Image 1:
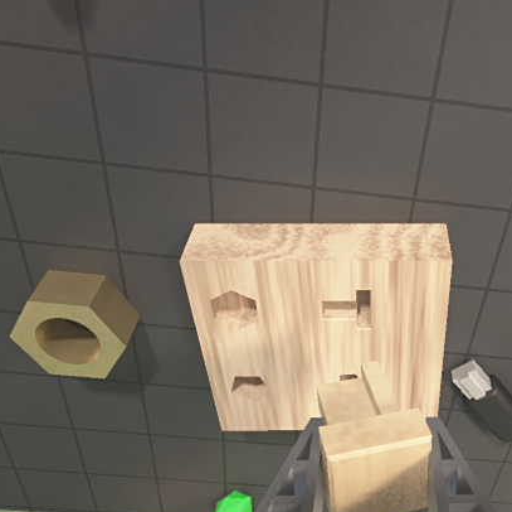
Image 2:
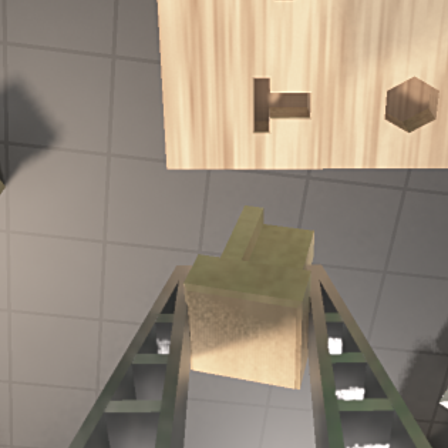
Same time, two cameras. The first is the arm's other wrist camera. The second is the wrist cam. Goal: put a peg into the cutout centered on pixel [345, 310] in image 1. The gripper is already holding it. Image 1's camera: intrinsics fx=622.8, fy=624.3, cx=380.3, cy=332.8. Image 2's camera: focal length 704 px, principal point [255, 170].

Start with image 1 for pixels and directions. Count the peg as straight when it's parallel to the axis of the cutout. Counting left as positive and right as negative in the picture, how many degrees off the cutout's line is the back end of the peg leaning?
-14°
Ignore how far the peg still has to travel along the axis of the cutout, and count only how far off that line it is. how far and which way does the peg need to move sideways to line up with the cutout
2 mm left
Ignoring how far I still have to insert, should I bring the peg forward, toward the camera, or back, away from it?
I should bring it back.
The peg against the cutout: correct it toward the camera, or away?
away
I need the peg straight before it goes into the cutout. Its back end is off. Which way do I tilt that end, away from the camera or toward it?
Away from the camera.
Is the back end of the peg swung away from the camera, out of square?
No
